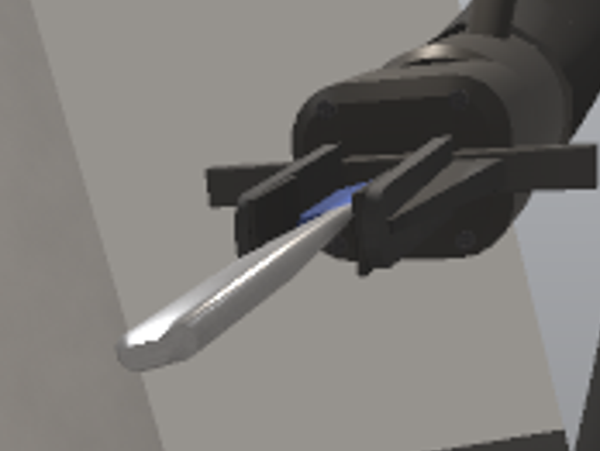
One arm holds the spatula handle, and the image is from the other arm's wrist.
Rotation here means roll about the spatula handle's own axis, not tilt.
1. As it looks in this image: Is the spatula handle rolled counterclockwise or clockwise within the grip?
Counterclockwise

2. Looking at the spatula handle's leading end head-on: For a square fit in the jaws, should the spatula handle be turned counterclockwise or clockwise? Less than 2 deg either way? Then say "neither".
Clockwise

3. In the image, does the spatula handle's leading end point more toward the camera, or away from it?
Toward
